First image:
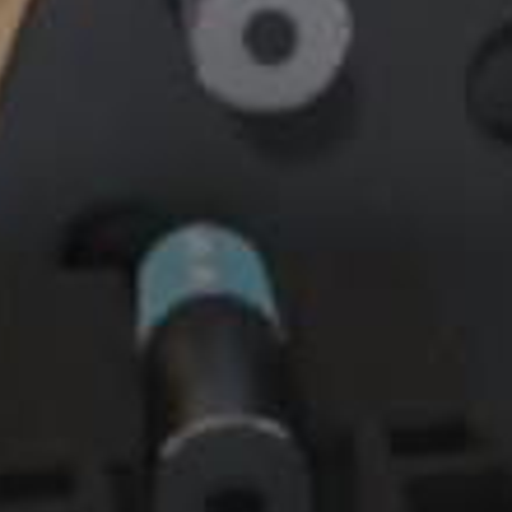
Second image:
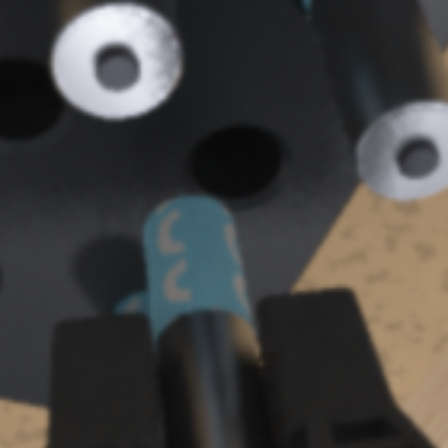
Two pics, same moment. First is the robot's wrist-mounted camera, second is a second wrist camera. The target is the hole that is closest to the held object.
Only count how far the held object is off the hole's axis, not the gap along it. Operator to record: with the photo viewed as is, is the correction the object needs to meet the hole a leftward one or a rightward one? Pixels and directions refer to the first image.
Leftward

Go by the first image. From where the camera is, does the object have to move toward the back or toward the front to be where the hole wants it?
back

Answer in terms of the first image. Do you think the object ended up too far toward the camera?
Yes

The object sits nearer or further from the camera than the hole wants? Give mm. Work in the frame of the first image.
Nearer, 1 mm.
